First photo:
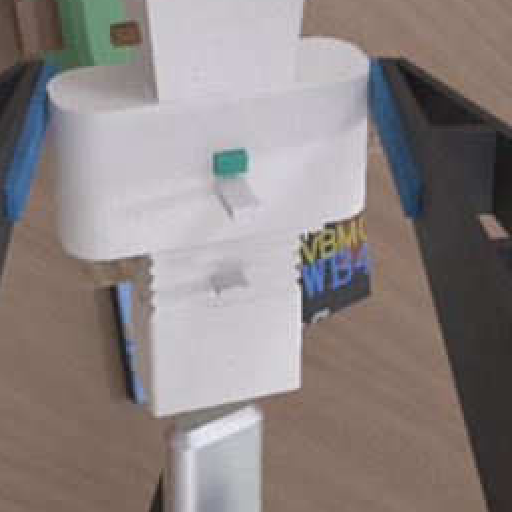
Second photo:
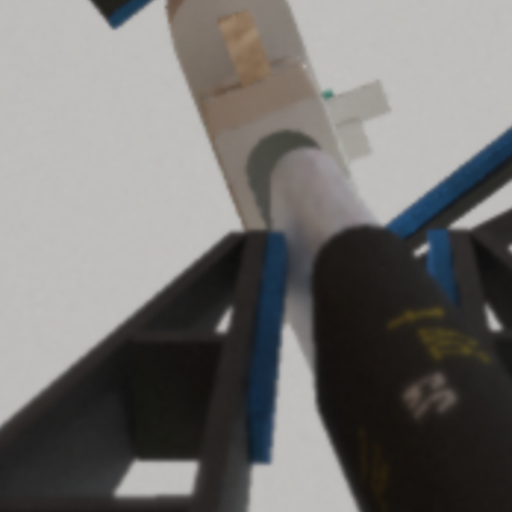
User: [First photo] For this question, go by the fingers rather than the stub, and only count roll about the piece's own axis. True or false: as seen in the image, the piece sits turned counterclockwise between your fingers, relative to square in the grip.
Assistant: True
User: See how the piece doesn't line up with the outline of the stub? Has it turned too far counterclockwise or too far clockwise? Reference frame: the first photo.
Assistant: clockwise
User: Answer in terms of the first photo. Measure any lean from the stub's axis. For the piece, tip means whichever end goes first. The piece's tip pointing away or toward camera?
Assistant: away
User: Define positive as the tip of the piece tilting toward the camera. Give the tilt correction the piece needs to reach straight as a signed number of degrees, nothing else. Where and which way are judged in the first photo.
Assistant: 2
